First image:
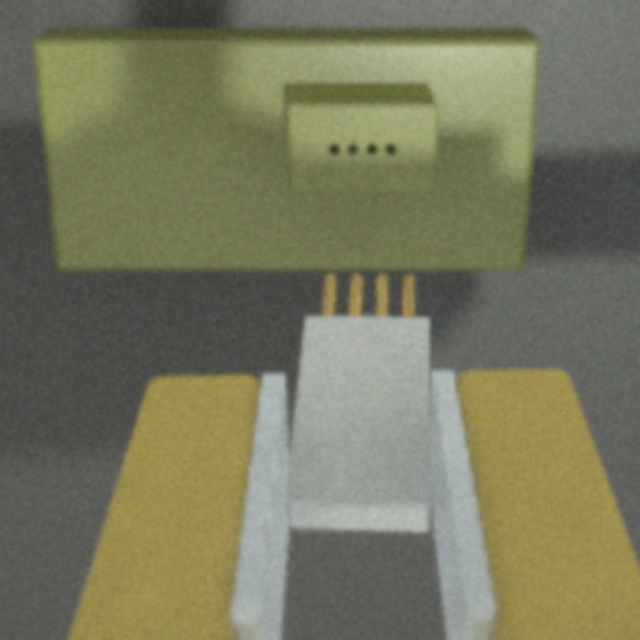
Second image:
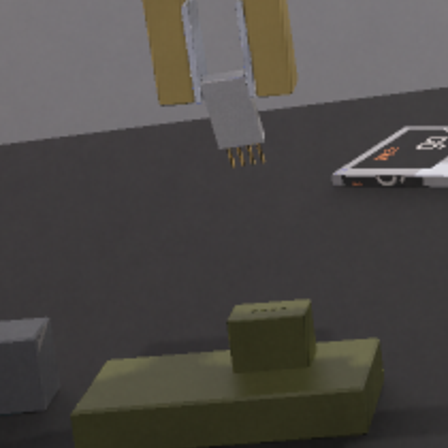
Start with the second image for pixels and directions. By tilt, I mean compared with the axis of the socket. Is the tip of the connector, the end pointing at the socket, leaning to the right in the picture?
Yes
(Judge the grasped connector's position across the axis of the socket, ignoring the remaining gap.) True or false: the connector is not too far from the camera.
True
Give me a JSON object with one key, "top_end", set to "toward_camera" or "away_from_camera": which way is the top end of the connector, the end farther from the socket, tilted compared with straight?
{"top_end": "toward_camera"}
